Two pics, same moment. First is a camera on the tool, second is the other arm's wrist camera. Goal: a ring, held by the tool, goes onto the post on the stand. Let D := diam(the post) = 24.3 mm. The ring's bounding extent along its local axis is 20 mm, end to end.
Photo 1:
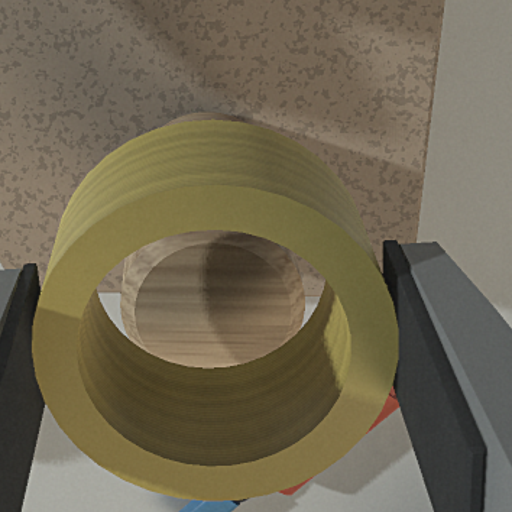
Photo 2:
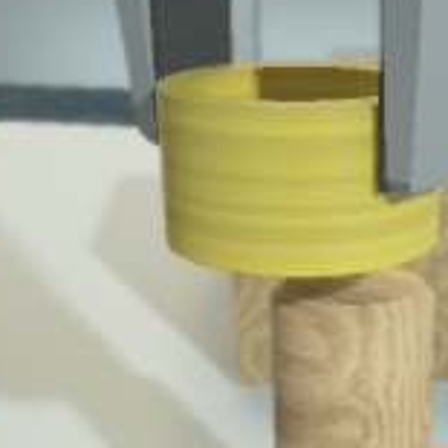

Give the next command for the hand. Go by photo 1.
Shift the ring 11.1 mm away from the camera. Then push it straight on.
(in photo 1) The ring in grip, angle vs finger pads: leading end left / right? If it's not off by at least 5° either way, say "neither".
neither
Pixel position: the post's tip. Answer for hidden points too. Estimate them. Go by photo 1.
(212, 313)
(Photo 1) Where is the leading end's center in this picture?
(208, 267)
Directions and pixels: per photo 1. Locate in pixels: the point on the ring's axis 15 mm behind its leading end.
(211, 330)
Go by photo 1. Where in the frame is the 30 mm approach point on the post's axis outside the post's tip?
(218, 450)
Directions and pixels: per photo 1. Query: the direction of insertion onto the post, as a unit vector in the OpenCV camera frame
[0.08, -0.42, 0.90]
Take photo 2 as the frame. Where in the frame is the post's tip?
(352, 282)
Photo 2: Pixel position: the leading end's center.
(301, 237)
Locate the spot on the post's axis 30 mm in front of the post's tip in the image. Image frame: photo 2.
(353, 64)
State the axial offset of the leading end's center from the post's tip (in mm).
9.0
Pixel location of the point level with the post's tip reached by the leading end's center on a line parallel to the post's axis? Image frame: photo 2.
(302, 301)
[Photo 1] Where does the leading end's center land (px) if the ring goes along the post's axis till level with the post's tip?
(207, 236)
